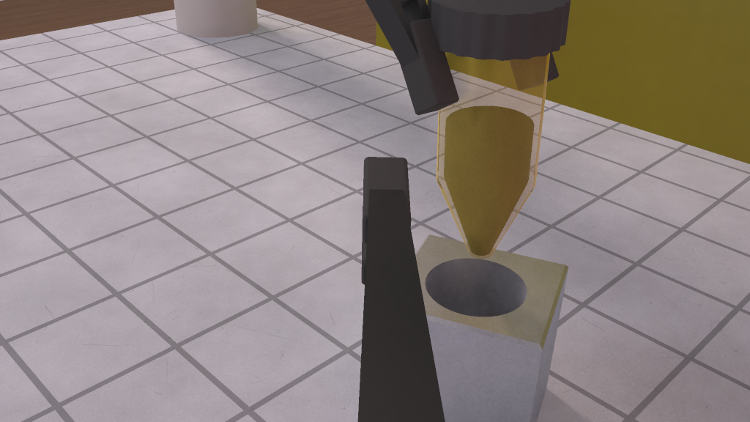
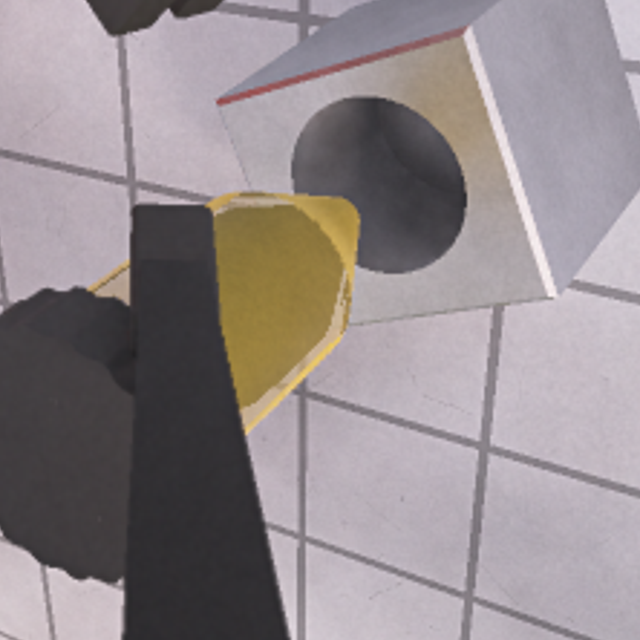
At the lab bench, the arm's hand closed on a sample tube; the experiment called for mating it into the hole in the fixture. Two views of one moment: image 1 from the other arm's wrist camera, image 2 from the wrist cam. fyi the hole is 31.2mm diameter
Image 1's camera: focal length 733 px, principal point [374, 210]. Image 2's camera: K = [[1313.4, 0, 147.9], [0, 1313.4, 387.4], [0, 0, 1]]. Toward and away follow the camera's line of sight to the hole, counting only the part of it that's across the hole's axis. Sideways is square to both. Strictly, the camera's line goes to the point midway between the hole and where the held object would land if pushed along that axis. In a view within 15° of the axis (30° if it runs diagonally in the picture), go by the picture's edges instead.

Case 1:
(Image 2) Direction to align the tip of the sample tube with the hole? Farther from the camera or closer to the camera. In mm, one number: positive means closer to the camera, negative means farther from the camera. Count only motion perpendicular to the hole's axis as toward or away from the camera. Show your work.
Image 2: leading end at [339, 218], hole at [375, 187]
Image 1: leading end at [480, 252], hole at [475, 285]
Let g be the gap along the axis, d the offset away from image 2's camera, and s the offset downward in image 2
s ≈ -0.3 mm
In image 2 it looks 7.2 mm out along the axis: 0.57 g + 0.82 d = 7.2
In image 1 it looks 10.1 mm out along the axis: 0.83 g + 0.14 d + 0.55 s = 10.1
Solving: g = 12.3 mm, d = 0.2 mm
=> 0.2
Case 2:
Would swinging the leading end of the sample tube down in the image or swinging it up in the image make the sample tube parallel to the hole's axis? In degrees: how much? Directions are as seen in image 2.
1° up
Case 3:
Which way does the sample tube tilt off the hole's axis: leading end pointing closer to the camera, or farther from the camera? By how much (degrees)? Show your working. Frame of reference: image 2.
If it were straight, the sample tube would be seen about 37° from end-on
It's seen about 34° from end-on
Its tail end leans 37 - 34 = 3° closer to the camera, so its leading end points farther from the camera
=> 3° farther
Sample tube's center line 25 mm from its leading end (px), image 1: [485, 178]
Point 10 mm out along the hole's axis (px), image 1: [478, 258]
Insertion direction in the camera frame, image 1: [-0.02, 0.87, 0.49]
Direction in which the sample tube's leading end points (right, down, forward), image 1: [0.02, 0.86, 0.51]
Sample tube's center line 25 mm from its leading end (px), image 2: [262, 282]
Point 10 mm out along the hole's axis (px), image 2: [348, 212]
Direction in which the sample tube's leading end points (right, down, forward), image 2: [0.54, -0.46, 0.70]
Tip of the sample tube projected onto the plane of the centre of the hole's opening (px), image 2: [373, 187]
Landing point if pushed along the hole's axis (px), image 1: [476, 286]
